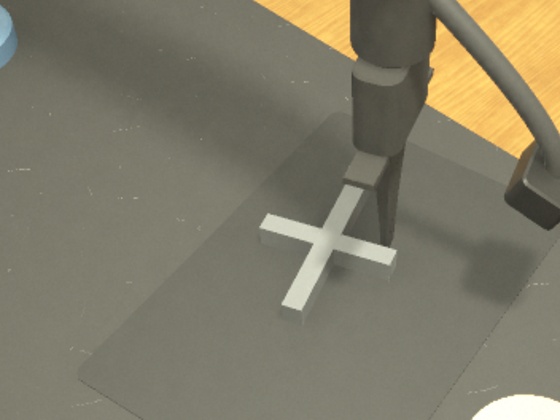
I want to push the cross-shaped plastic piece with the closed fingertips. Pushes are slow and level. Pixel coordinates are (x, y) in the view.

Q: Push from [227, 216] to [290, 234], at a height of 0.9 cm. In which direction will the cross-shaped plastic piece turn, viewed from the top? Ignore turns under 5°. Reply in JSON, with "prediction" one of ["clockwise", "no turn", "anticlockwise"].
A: {"prediction": "no turn"}
